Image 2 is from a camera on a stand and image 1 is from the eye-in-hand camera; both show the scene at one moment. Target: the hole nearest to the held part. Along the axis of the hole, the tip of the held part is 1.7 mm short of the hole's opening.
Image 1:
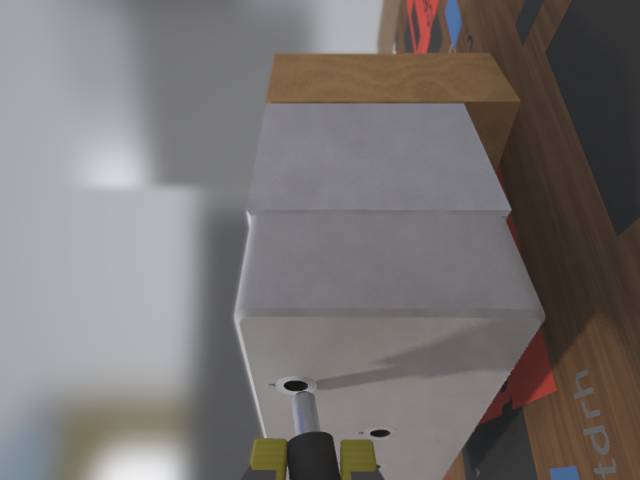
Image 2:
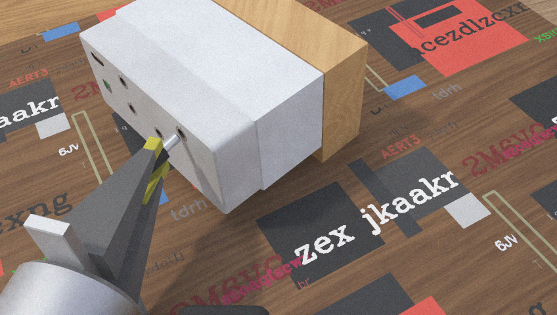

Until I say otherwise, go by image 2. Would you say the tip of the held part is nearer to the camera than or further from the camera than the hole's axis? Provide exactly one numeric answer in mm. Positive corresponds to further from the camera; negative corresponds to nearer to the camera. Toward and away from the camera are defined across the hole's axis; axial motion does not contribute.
2
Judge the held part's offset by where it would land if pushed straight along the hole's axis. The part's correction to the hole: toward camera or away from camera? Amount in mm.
Toward camera, 2 mm.
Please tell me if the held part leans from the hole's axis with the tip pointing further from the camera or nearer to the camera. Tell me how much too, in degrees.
5 degrees nearer
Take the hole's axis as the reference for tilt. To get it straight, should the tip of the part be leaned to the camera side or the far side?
Lean it 5° to the far side.
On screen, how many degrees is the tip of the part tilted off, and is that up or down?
9°, up
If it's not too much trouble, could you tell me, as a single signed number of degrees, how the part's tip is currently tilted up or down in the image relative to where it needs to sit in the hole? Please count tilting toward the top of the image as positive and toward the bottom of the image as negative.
+9°
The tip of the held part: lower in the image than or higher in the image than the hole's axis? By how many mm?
0 mm
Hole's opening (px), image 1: (295, 385)
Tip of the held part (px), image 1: (302, 395)
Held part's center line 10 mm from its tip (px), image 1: (309, 438)
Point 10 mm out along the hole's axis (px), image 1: (293, 429)
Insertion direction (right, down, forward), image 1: [0.01, -0.72, 0.70]
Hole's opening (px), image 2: (181, 133)
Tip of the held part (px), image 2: (177, 136)
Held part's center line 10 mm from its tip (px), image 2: (164, 148)
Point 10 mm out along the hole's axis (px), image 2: (166, 143)
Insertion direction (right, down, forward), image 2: [0.73, -0.54, 0.42]
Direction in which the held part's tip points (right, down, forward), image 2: [0.66, -0.68, 0.31]
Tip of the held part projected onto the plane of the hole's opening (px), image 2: (180, 134)
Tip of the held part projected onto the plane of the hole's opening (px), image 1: (303, 388)
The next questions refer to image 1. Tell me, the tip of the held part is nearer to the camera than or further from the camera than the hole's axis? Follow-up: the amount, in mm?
1 mm further
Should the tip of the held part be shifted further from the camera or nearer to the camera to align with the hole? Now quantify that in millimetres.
1 mm nearer
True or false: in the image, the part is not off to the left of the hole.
True
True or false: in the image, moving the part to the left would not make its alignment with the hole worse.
True
